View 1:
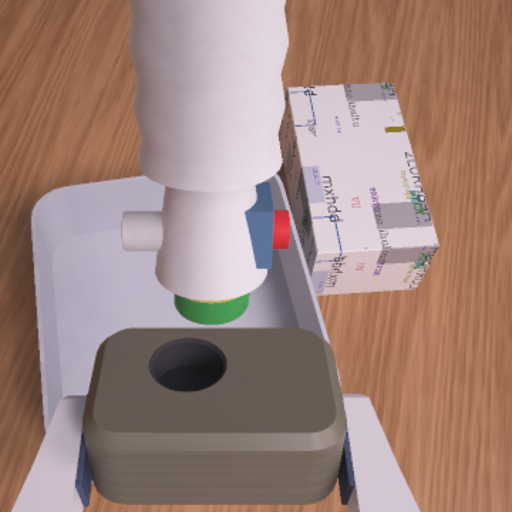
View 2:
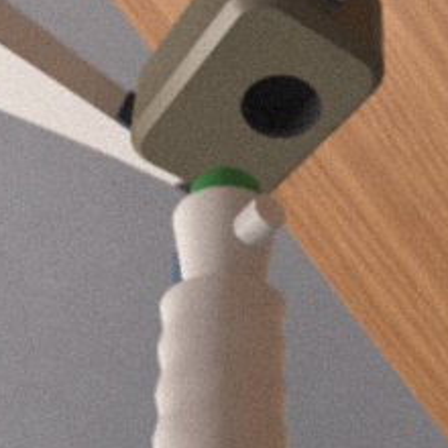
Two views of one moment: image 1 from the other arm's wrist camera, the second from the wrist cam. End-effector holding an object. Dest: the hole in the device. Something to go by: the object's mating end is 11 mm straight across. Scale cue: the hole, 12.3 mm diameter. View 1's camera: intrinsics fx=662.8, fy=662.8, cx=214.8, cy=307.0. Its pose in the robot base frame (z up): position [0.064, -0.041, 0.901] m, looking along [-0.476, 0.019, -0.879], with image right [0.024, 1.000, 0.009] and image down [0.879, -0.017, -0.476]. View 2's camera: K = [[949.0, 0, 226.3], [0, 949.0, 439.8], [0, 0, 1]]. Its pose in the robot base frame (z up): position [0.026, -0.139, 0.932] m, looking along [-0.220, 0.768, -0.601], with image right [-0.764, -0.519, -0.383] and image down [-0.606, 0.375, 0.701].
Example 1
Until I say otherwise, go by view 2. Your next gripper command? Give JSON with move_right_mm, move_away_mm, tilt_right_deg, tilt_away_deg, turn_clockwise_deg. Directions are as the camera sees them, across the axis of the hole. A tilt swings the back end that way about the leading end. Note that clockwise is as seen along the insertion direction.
{"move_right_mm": 7.9, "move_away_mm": 0.0, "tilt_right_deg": -2, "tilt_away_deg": -1, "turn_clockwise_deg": 0}
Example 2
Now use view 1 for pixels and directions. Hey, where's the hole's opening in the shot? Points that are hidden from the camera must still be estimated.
(187, 363)
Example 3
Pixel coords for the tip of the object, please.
(211, 303)
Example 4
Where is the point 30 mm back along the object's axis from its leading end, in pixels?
(209, 101)
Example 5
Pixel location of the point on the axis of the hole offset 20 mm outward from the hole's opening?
(184, 269)
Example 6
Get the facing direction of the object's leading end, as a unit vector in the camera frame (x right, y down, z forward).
[0.01, 0.81, 0.59]
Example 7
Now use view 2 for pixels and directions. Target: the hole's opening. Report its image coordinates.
(281, 107)
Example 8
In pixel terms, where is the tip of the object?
(226, 190)
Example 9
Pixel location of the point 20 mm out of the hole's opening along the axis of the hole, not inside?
(277, 200)
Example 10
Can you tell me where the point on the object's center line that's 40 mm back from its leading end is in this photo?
(221, 417)
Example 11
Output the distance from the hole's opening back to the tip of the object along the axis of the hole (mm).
19 mm
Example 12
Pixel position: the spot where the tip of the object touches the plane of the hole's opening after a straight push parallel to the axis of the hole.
(233, 105)
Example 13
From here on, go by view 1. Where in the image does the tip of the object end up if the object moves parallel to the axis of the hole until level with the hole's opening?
(212, 392)
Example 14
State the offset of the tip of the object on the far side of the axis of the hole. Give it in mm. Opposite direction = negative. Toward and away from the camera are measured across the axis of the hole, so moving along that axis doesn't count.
-7
